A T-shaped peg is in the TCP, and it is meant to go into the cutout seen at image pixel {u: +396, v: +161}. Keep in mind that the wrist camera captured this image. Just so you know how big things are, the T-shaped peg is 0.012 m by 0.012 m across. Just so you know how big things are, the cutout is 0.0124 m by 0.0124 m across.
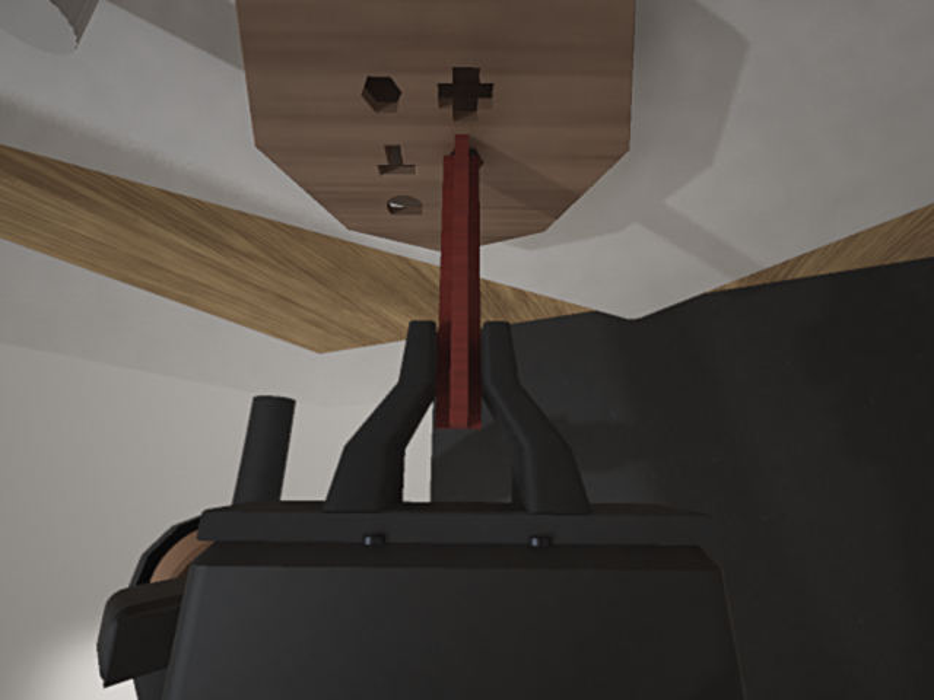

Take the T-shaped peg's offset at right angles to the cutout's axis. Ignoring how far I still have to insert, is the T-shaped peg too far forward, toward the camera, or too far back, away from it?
It's too far forward.
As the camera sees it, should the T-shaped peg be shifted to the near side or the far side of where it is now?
the far side
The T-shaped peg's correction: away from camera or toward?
Away from the camera.
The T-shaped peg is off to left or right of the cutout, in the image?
Right
